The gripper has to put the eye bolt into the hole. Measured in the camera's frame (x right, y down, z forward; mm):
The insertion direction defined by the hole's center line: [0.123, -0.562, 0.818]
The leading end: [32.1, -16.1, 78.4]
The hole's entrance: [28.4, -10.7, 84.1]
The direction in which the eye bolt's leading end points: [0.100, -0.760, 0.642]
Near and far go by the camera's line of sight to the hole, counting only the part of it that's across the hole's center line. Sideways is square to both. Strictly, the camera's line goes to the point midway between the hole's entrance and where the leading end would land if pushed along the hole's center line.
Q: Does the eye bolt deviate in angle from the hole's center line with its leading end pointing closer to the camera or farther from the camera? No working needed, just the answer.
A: Closer
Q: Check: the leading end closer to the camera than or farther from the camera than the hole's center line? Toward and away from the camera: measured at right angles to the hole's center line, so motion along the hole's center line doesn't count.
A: Closer
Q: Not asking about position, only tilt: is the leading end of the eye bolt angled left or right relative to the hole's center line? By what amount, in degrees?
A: Right, 7°
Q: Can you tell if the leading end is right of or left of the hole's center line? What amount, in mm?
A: Right, 7.3 mm
